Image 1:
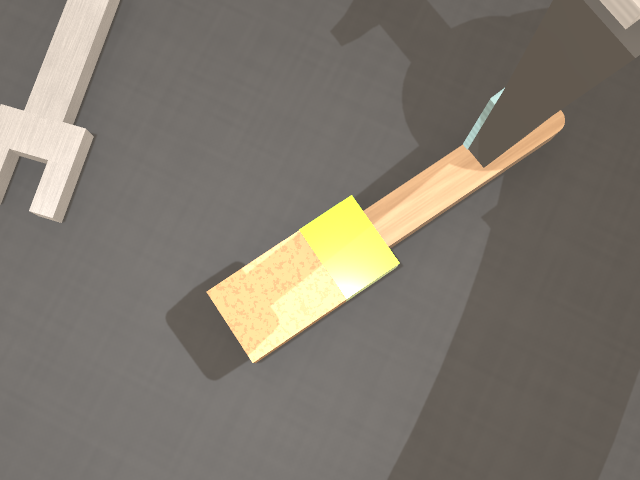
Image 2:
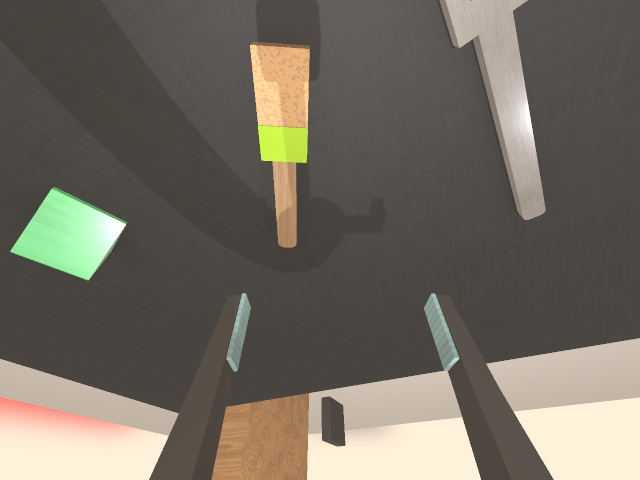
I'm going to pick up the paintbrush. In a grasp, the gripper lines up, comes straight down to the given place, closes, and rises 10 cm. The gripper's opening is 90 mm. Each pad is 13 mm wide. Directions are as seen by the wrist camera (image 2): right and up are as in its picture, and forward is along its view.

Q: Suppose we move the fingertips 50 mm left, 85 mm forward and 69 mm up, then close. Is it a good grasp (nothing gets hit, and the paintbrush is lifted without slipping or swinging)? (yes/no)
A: no

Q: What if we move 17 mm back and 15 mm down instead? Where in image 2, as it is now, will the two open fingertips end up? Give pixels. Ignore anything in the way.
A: (238, 343) and (442, 343)

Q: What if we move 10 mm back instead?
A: (243, 305) and (435, 305)

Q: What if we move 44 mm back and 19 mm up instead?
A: (213, 275) and (479, 275)

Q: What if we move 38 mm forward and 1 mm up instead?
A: (264, 285) and (403, 285)
